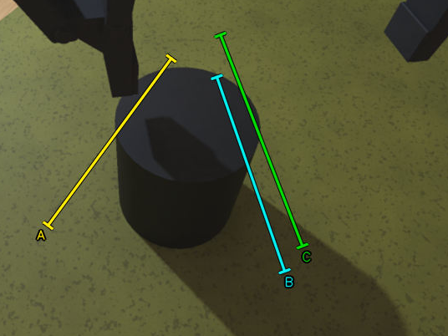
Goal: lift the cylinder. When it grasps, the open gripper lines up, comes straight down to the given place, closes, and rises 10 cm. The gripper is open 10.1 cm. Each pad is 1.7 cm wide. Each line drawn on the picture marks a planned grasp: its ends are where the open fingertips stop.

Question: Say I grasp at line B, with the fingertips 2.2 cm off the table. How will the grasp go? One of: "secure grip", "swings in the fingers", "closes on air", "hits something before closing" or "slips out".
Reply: slips out
